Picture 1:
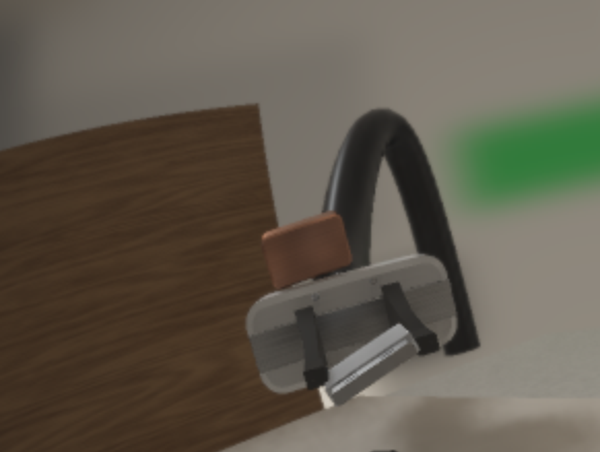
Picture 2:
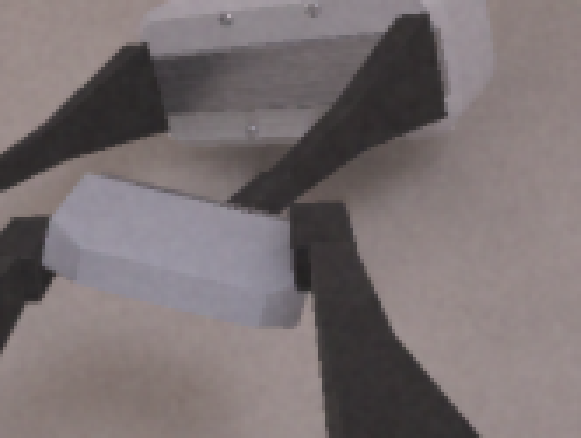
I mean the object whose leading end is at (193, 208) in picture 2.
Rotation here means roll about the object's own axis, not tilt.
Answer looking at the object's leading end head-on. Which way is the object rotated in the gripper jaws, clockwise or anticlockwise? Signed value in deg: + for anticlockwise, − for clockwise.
+17

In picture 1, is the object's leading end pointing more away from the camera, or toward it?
Toward

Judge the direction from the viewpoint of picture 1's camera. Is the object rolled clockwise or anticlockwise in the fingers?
Anticlockwise
